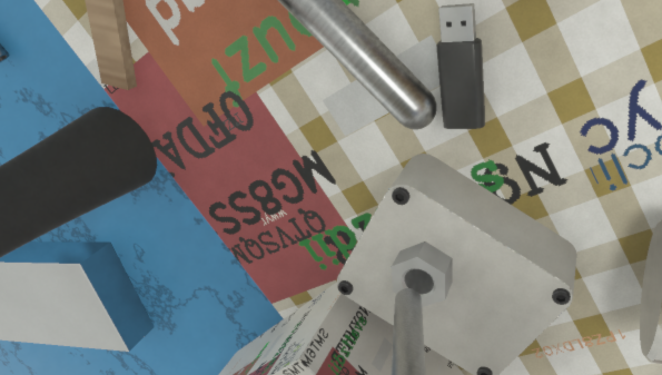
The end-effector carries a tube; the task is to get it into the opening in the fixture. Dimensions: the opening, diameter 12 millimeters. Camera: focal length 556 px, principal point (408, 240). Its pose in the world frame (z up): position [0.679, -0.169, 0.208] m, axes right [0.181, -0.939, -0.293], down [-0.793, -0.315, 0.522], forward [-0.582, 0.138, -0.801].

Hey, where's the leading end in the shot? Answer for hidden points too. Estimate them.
(408, 300)
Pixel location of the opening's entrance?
(418, 283)
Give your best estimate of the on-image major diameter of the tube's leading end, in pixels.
27 px
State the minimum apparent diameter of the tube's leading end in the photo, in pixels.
24 px
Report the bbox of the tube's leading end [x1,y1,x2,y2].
[394, 288, 421, 312]
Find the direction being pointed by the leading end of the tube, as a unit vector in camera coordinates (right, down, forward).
[0.00, -0.33, 0.95]
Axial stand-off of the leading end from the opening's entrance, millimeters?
11 mm
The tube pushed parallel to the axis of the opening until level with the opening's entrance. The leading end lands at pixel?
(416, 283)
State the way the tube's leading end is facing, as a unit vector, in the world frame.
[-0.29, 0.23, -0.93]
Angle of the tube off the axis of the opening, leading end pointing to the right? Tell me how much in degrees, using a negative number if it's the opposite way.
-11
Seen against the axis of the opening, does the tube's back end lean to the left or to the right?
Right
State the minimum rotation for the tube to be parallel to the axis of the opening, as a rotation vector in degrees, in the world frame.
[-14, -17, 0]
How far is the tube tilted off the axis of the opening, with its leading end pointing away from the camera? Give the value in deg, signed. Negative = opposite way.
19
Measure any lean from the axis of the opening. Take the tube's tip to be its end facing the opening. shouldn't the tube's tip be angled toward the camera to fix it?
yes
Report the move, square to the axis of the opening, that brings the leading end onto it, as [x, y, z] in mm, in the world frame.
[0.5, -0.7, 0.0]
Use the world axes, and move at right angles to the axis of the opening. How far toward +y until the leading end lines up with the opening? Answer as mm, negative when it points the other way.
-1
